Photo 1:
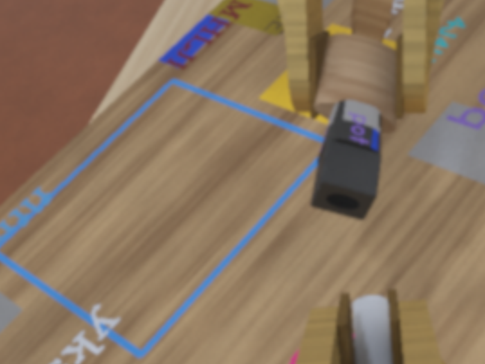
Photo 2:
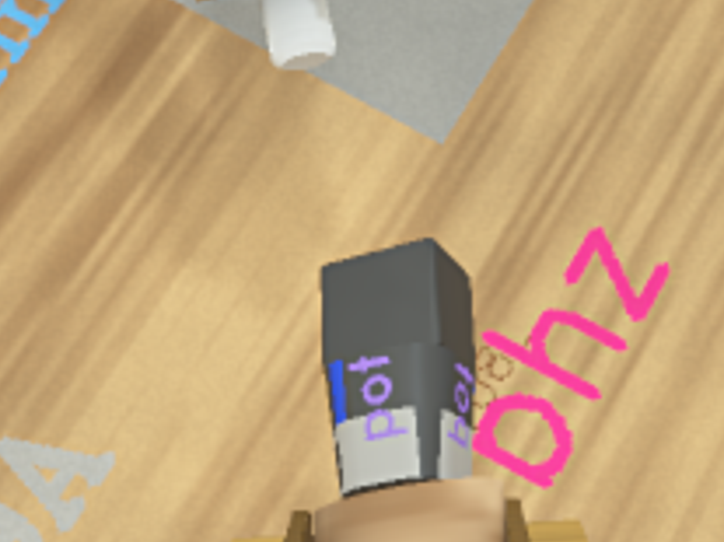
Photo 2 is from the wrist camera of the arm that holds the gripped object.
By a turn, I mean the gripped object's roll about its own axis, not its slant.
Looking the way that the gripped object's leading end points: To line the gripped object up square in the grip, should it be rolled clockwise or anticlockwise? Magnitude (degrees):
22 deg clockwise

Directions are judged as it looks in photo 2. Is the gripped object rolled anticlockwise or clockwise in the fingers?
Anticlockwise

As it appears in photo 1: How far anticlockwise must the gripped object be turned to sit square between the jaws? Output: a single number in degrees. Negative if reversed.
22

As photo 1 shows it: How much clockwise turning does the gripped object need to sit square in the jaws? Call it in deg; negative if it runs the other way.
-22

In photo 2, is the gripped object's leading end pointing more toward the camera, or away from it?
Away
